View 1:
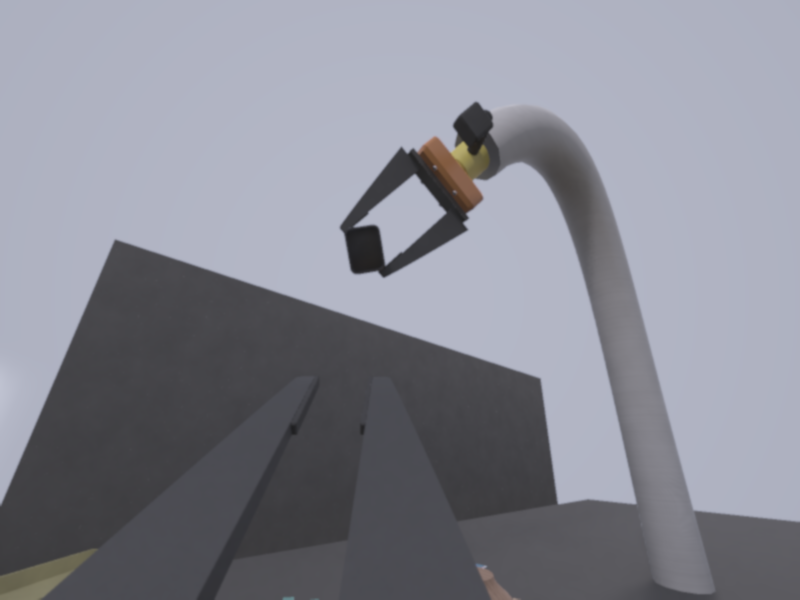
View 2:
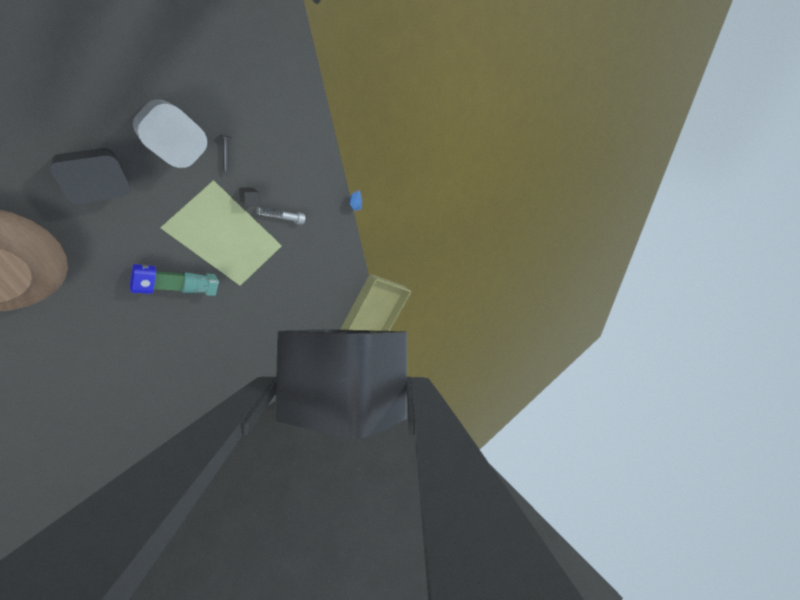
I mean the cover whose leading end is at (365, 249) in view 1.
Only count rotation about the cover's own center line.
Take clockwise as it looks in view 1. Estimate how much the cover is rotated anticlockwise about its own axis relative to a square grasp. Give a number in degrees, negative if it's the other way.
-32
